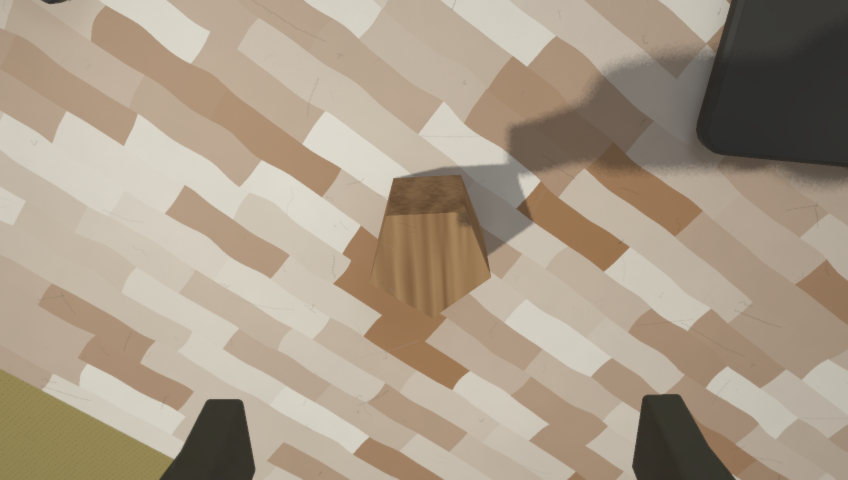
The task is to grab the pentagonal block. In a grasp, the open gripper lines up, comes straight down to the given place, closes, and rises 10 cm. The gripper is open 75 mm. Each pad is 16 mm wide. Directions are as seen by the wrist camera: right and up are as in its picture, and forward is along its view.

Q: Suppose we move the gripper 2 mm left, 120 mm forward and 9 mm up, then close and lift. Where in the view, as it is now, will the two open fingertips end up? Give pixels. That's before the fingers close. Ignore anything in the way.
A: (332, 314) and (525, 311)

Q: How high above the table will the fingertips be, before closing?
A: 25 mm

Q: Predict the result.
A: It slips out as the fingers close.
